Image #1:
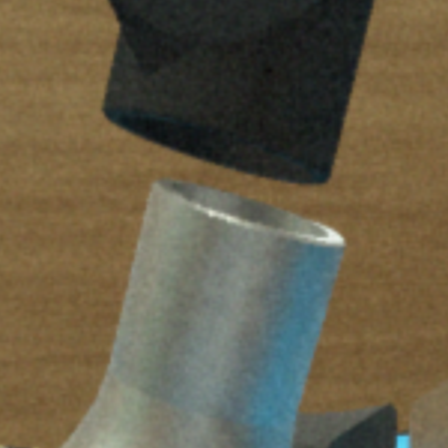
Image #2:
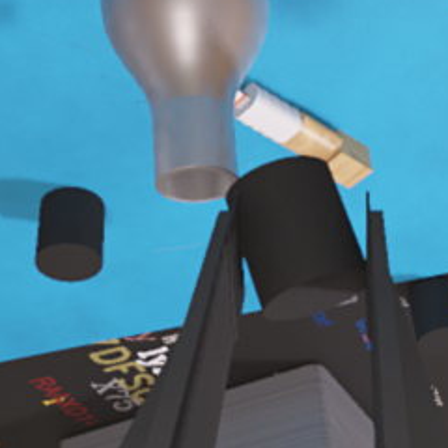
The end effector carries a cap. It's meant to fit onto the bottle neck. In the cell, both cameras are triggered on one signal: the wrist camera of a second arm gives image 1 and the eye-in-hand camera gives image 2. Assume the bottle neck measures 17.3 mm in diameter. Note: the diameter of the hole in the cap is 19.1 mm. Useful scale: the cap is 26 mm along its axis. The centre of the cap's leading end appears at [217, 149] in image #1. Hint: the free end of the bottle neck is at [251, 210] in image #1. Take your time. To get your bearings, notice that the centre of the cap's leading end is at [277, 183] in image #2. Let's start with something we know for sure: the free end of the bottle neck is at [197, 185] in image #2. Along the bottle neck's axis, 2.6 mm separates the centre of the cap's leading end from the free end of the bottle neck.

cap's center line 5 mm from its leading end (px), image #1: [229, 98]
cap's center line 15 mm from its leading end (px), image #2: [300, 248]
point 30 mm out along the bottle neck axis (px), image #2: [206, 323]
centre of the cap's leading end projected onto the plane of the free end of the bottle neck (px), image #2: [276, 172]
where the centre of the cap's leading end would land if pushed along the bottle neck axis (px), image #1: [210, 176]
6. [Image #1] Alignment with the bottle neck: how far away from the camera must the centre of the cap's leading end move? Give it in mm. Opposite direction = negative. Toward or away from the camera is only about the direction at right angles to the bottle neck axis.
-16.2
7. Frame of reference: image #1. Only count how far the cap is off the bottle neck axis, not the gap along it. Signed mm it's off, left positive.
4.3 mm
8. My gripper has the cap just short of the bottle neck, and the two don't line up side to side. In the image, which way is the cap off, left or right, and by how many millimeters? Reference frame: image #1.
Left, 4.3 mm
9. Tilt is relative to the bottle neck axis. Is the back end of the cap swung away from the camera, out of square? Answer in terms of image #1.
Yes
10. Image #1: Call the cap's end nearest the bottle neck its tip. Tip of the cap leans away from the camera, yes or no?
No
